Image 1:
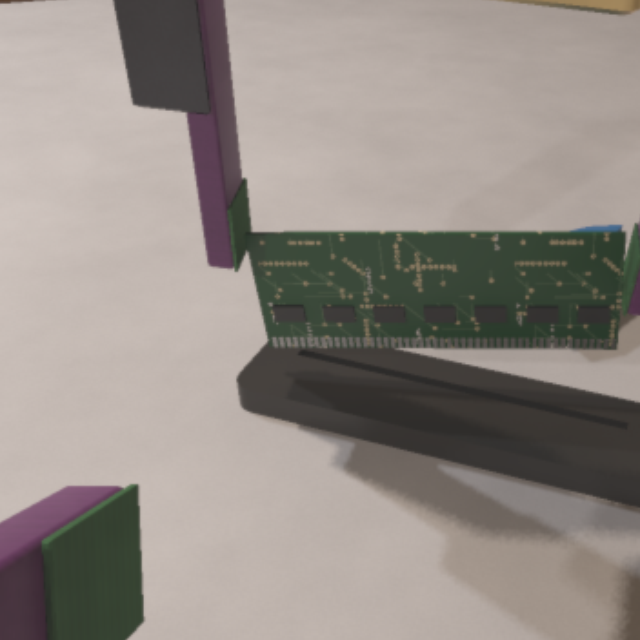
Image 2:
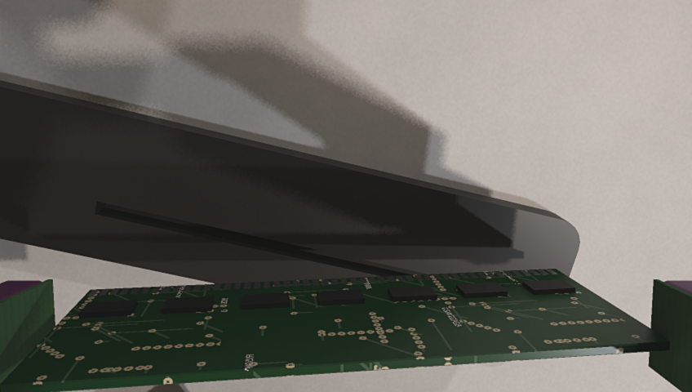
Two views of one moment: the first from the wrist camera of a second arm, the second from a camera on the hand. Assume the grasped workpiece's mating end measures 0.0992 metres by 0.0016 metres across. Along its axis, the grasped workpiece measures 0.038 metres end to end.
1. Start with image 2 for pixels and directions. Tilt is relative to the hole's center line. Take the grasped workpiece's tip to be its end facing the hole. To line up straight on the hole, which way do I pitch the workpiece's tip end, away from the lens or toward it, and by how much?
Toward the lens, 2.7°
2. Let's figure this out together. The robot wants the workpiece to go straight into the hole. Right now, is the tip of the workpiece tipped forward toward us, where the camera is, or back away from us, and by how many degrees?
Back away from us, 2.7 degrees.
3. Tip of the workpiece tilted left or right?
Left
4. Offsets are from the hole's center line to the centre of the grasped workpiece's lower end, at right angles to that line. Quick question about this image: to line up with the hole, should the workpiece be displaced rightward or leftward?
It should be displaced leftward.
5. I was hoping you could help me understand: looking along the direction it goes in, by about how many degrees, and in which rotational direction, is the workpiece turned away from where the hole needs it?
13.9° counterclockwise
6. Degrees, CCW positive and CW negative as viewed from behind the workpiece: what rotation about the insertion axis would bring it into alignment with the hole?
-13.9°
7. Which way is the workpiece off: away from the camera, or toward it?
away
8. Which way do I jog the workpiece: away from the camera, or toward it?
toward
